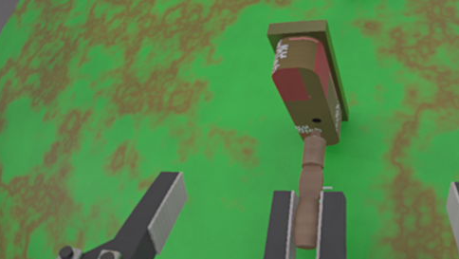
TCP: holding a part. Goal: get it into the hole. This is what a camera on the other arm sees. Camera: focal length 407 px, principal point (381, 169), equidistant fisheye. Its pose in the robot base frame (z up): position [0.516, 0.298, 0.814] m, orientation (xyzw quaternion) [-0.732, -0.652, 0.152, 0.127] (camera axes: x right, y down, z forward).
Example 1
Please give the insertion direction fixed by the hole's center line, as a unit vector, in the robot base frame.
[-0.99, 0.12, 0.00]
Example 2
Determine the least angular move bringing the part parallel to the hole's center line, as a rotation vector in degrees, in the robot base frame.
[0, 3, -1]
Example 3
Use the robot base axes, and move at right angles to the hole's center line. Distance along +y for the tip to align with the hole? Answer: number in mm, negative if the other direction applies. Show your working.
Move right ≈ -0.2 mm, along [0.12, 0.96, -0.25]
Move to the far side ≈ 1.3 mm, along [-0.03, -0.24, -0.97]
y: -0.2 × 0.96 + 1.3 × -0.24 = -0.5 mm
Final answer: -0.5
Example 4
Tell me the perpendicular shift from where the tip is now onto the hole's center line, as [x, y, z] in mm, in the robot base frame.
[-0.1, -0.5, -1.2]
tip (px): (316, 132)
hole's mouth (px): (316, 120)
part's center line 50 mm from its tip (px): (306, 242)
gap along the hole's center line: 6.6 mm
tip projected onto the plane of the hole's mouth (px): (317, 119)
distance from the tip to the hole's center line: 1.3 mm
